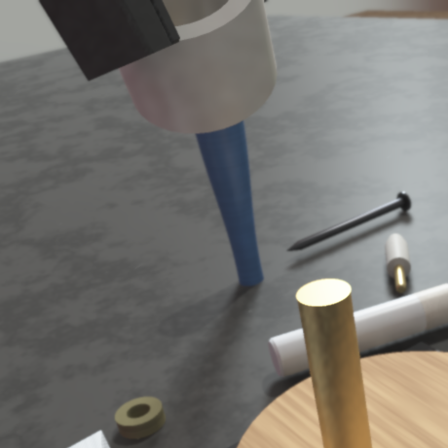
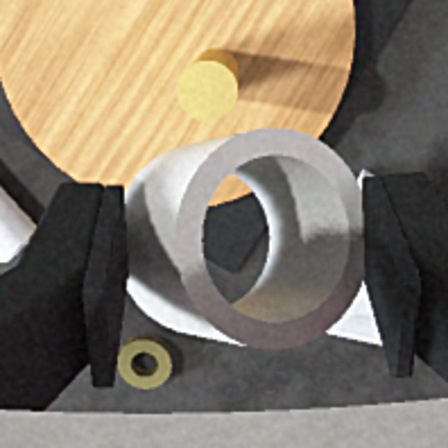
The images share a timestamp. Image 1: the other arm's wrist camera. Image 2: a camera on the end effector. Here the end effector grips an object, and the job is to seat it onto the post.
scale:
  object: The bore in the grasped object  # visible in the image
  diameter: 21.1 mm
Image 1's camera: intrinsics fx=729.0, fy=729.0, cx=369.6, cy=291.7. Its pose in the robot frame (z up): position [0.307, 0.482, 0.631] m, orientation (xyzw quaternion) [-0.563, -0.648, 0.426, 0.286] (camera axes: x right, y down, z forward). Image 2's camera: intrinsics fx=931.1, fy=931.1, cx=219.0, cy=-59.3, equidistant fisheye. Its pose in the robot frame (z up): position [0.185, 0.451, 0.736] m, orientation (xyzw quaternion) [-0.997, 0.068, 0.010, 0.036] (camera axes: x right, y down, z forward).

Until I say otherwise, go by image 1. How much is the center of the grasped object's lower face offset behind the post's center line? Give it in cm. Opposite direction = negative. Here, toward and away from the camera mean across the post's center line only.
+0.74
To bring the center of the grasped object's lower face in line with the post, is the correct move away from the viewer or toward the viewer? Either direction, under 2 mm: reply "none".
toward
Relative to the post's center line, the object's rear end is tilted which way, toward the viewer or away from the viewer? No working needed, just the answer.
toward
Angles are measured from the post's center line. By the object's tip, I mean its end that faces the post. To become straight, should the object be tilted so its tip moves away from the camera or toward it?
It should be tilted so its tip moves toward the camera.
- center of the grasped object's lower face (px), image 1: (204, 79)
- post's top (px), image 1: (323, 292)
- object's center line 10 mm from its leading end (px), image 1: (191, 37)
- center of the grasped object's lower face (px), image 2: (205, 238)
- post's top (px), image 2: (207, 90)
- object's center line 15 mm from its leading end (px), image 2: (255, 238)
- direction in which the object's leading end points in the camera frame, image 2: [-0.44, 0.28, 0.85]
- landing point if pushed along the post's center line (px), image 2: (215, 180)
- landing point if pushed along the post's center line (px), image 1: (249, 290)
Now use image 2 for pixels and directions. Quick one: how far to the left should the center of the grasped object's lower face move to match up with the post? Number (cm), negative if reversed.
+0.15
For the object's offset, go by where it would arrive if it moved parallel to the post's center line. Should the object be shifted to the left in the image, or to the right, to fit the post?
It should be shifted to the left.
